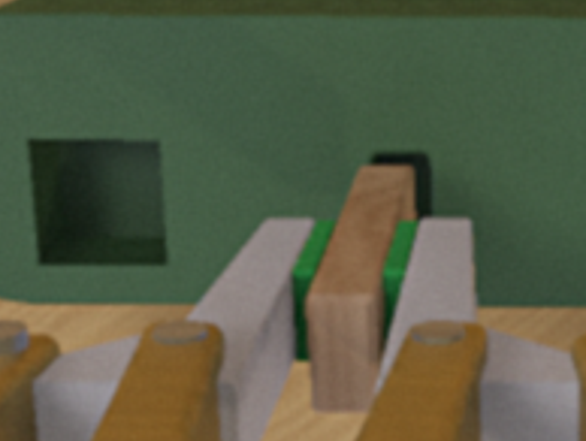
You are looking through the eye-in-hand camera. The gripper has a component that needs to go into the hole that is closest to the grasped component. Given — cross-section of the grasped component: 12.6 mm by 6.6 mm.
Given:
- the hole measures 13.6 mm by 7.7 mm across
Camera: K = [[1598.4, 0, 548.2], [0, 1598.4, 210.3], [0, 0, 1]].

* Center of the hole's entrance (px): (401, 205)
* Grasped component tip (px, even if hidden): (388, 213)
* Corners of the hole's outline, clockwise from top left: (370, 153), (430, 153), (432, 256), (372, 255)
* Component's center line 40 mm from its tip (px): (349, 337)
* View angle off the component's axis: 19 degrees
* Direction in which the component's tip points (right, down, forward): [0.00, -0.31, 0.95]
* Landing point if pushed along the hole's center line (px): (393, 197)
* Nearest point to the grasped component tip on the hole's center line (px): (396, 221)

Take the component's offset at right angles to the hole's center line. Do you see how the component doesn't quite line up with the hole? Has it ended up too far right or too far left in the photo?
It's ended up too far left.

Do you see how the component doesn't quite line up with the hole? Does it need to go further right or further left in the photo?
It needs to go further right.

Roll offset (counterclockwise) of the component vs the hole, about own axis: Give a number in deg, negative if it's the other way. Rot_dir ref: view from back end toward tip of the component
0

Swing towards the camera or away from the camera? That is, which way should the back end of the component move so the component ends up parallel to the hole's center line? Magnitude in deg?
Towards, 2 degrees

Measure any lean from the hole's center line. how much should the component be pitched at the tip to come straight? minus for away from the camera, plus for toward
-2°

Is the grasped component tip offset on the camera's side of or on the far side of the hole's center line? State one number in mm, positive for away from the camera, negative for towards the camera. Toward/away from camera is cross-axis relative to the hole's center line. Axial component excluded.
-0.6
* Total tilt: 2 degrees
